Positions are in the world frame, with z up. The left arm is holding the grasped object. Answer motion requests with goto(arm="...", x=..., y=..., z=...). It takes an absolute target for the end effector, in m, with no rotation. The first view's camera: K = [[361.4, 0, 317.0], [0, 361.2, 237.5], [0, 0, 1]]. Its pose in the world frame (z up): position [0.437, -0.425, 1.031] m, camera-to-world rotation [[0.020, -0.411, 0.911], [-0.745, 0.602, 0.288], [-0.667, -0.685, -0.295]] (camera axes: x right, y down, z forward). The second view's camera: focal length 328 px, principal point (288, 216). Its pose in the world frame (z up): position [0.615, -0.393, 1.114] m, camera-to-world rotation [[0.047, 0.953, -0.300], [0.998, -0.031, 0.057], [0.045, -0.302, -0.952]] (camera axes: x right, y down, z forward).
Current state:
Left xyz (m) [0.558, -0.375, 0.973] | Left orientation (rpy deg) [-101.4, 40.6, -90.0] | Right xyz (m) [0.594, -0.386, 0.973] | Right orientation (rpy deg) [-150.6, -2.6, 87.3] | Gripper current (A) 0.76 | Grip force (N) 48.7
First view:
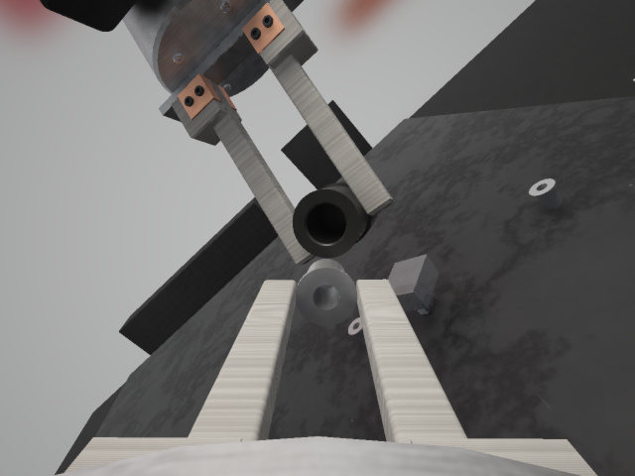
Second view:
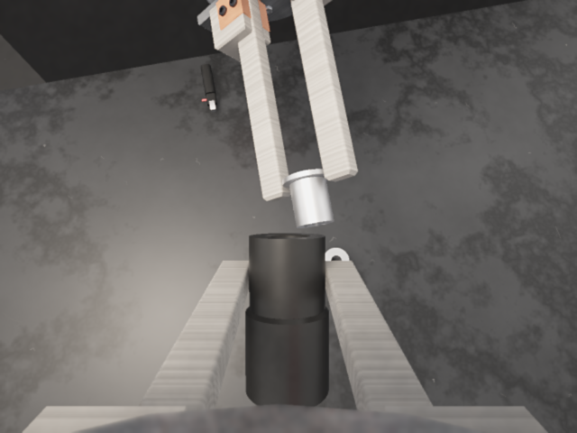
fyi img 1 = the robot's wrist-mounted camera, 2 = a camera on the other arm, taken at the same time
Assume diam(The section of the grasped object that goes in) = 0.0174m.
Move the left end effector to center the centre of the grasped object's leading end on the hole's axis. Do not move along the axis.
goto(arm="left", x=0.564, y=-0.389, z=0.991)

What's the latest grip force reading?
48.7 N
